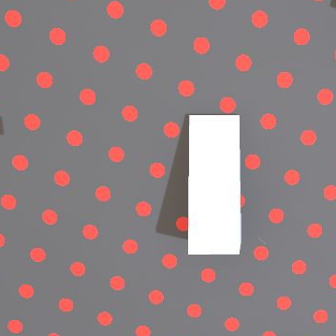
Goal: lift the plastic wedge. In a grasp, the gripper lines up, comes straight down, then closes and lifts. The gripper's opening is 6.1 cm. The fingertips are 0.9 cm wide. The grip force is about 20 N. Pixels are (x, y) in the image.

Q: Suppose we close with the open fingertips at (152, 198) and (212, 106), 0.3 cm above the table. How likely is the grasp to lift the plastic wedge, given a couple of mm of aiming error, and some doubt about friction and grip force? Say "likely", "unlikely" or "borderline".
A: unlikely
